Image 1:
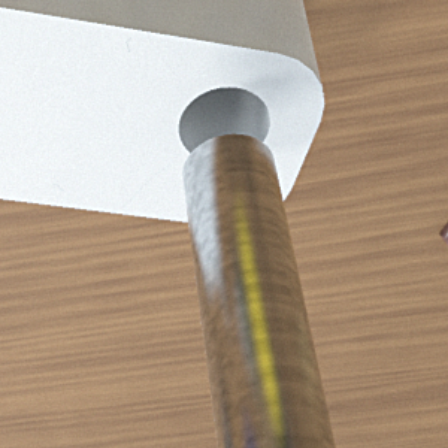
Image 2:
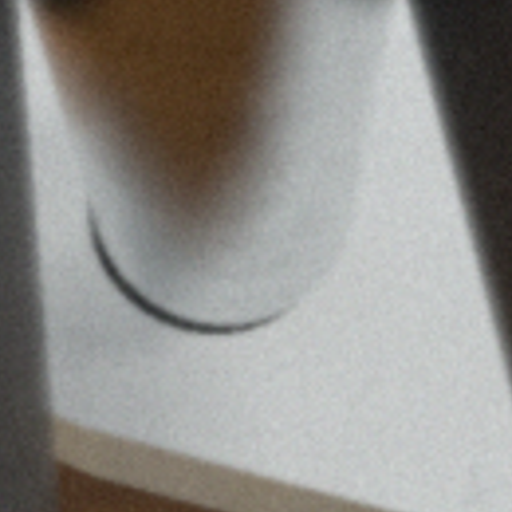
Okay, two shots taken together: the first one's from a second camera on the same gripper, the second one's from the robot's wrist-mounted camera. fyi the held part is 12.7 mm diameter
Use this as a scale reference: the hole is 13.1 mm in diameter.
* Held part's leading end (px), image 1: (228, 171)
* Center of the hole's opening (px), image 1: (224, 126)
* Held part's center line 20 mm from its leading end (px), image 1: (247, 283)
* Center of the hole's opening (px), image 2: (210, 207)
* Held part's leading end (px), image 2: (221, 193)
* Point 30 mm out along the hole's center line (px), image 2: (224, 102)
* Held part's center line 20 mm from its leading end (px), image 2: (217, 115)
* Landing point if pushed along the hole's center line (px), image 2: (217, 224)
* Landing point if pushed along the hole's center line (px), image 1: (222, 121)
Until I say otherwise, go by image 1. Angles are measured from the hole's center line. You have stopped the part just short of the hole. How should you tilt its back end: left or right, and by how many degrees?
Left, 2°
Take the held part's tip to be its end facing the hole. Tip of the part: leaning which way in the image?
Left
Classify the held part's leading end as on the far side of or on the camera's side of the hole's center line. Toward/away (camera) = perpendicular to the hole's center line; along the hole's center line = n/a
Camera's side
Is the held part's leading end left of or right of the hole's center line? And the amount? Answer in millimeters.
0.2 mm left
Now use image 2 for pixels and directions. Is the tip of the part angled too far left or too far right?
Too far right
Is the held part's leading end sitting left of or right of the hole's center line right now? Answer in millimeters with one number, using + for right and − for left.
0.3
